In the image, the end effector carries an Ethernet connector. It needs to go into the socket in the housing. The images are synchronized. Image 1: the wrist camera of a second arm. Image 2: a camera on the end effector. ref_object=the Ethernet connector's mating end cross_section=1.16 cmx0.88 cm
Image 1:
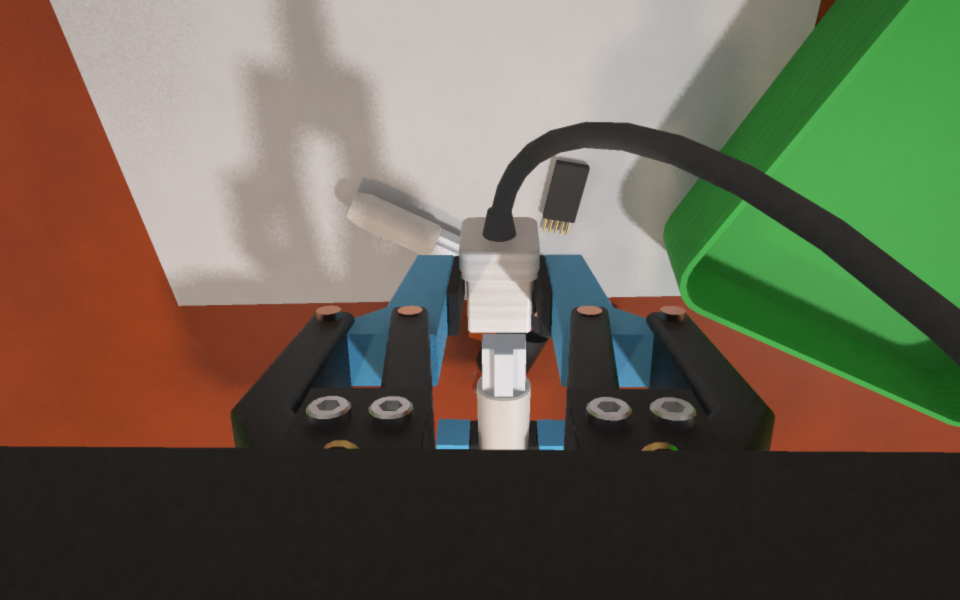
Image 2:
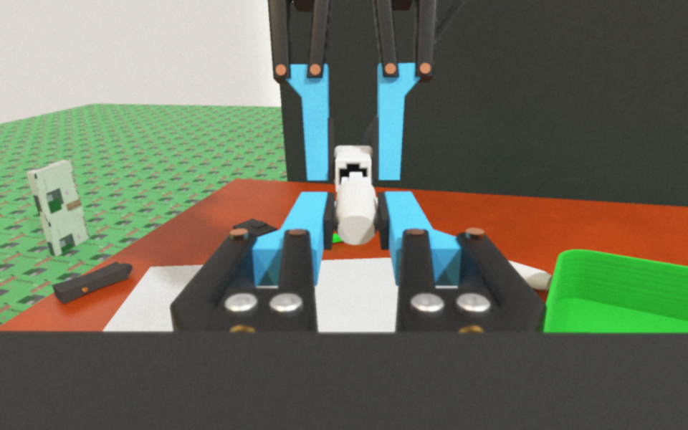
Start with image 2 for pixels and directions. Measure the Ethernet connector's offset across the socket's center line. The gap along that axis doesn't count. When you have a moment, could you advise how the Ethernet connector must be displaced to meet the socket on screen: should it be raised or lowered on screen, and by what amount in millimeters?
Raised, 1.3 mm
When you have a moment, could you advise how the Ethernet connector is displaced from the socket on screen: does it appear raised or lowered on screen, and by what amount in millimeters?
Lowered, 1.3 mm
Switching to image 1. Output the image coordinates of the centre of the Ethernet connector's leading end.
(503, 341)
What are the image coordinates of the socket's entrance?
(499, 316)
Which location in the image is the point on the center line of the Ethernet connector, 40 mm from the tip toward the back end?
(503, 446)
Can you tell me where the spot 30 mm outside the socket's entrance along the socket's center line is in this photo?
(499, 402)
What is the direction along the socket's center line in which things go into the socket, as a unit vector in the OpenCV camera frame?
[-0.02, -0.83, -0.56]
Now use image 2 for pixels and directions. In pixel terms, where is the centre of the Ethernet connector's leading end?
(356, 184)
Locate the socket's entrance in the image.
(353, 176)
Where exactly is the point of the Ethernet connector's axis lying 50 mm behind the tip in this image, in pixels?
(356, 226)
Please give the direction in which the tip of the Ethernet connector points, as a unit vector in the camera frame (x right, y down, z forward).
[0.02, -0.33, 0.95]
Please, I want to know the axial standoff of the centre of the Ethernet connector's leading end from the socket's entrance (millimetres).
9.1 mm
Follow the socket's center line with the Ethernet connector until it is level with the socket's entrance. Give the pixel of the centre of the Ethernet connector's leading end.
(355, 179)
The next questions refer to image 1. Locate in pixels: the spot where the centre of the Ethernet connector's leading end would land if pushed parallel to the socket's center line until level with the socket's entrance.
(504, 313)
